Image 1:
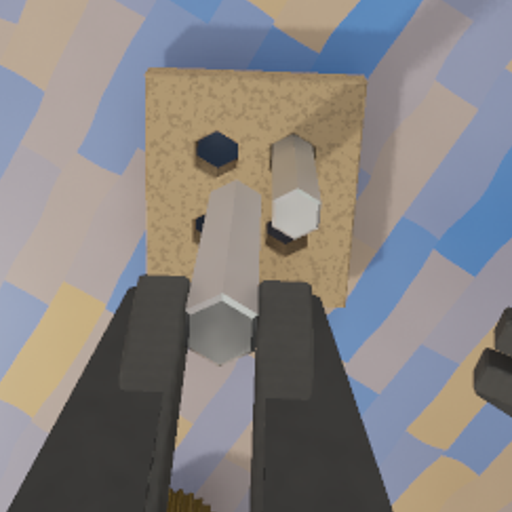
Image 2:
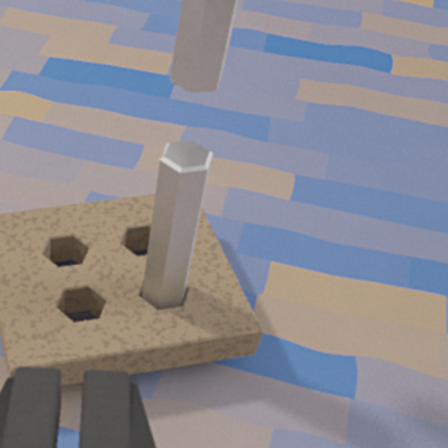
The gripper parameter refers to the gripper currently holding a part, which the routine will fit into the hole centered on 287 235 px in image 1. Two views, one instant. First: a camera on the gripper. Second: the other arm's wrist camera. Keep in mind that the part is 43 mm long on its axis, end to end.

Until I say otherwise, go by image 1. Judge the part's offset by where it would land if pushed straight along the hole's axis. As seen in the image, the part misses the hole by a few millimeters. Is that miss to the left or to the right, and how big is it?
To the left, 9 mm
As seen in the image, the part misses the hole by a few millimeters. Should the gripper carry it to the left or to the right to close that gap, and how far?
To the right, 9 mm
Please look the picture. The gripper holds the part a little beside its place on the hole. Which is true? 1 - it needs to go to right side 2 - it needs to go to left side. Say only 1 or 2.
1
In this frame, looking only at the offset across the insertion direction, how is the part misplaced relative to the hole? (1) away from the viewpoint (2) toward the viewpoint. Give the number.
2
